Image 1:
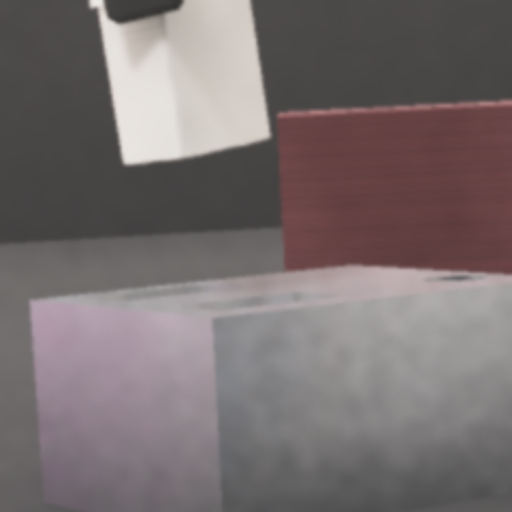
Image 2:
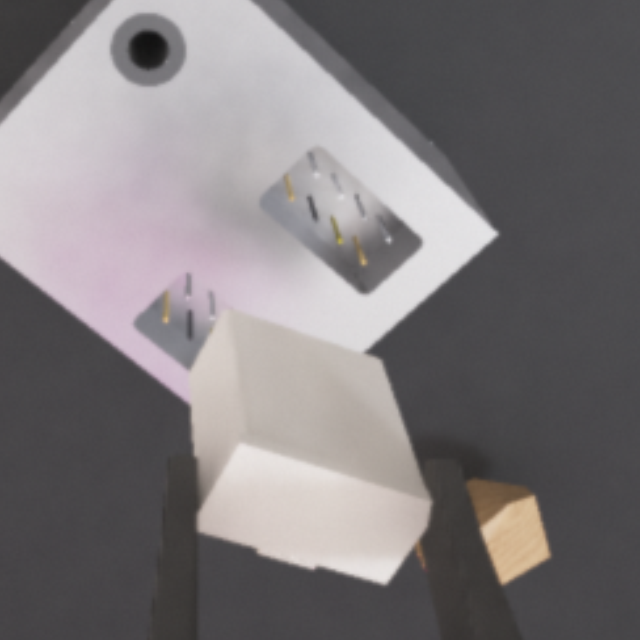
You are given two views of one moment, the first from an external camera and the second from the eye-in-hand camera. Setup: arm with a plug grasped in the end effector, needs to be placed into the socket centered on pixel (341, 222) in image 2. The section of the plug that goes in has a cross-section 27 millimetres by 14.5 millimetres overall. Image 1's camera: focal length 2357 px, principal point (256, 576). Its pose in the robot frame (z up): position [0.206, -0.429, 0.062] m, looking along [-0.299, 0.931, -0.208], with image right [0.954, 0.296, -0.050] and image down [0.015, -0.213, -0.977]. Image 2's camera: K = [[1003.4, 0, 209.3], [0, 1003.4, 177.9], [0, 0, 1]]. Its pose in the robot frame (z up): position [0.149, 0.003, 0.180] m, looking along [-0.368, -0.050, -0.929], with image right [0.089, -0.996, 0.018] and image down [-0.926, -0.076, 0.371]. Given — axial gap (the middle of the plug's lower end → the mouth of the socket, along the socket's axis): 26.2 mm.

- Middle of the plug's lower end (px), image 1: (198, 151)
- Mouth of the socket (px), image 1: (259, 300)
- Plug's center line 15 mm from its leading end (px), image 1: (185, 67)
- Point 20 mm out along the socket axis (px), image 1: (254, 186)
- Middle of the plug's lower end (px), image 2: (285, 369)
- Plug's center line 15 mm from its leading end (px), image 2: (299, 436)
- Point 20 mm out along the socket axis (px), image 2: (360, 276)
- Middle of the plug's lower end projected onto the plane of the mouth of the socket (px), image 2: (272, 288)
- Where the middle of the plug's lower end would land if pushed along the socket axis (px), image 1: (206, 296)
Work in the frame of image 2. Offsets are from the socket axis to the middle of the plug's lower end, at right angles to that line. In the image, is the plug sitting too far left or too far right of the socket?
Left
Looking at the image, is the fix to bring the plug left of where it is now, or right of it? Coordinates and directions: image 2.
The fix is to bring it right.
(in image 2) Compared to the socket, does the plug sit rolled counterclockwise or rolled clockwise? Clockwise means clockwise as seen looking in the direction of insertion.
Counterclockwise
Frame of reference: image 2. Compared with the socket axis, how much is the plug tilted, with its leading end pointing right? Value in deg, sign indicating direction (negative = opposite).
-1
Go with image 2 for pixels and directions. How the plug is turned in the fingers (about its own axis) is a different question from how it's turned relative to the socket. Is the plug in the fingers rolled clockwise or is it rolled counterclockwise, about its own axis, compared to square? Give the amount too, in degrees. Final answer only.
Clockwise, 23 degrees
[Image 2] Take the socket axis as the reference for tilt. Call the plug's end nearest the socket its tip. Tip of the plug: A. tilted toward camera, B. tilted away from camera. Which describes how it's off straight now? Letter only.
A
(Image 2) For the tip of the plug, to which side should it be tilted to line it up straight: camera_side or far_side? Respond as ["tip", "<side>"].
["tip", "far_side"]
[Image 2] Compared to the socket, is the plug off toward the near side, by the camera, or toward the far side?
Toward the far side, 9 mm.
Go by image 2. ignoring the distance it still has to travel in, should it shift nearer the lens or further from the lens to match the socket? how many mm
nearer the lens, 9 mm
